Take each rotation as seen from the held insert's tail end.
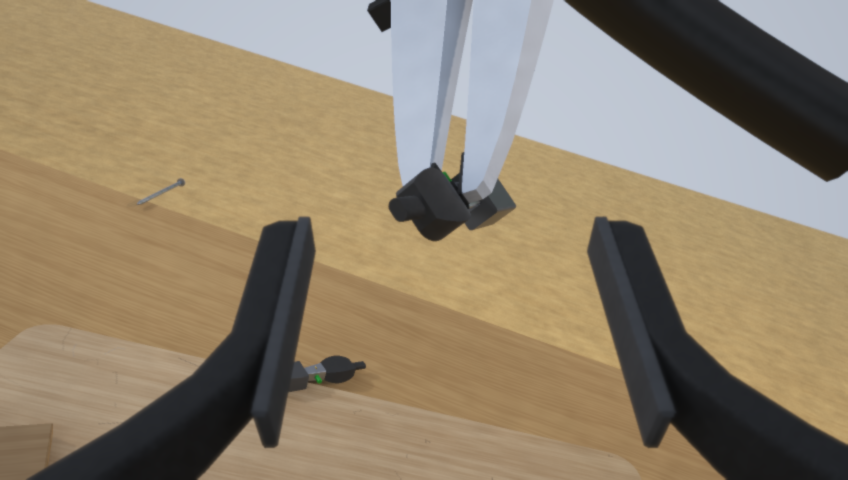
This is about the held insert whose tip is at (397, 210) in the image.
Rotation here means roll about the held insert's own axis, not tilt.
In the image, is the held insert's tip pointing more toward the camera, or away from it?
Toward

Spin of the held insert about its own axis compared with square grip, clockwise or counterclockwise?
Clockwise
